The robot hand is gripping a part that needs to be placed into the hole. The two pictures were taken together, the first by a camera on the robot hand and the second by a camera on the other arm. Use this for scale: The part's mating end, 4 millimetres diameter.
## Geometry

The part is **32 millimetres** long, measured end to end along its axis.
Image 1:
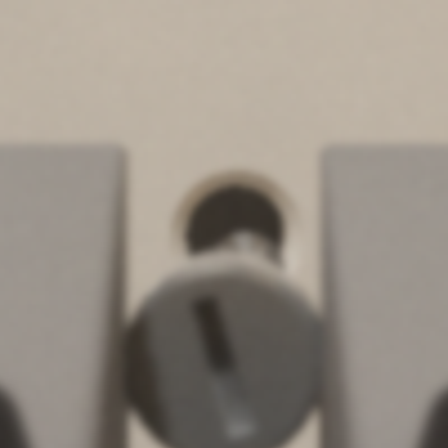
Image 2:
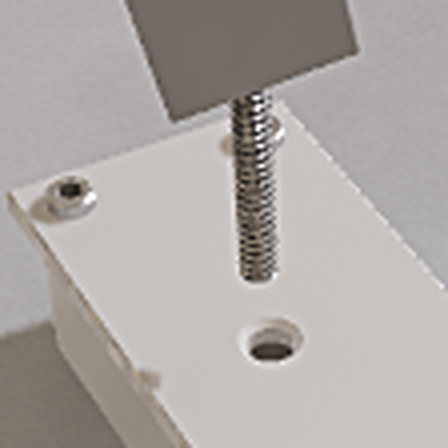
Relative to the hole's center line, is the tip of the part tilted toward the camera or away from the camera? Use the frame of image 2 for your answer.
toward
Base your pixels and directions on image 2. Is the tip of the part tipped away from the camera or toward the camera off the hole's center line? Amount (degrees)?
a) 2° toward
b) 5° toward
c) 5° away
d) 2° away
b
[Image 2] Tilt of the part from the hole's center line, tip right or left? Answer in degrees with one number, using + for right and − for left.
+1
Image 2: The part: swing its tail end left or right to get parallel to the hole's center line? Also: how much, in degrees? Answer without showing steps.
1° right
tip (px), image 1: [246, 274]
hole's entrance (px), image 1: [236, 237]
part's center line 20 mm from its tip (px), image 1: [233, 325]
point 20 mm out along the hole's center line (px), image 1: [259, 281]
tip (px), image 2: [259, 273]
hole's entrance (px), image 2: [270, 339]
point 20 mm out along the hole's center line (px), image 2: [264, 169]
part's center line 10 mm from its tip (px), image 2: [254, 180]
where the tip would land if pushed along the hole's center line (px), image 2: [261, 341]
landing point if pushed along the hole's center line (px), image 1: [237, 256]
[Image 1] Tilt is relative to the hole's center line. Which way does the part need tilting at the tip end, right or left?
Left
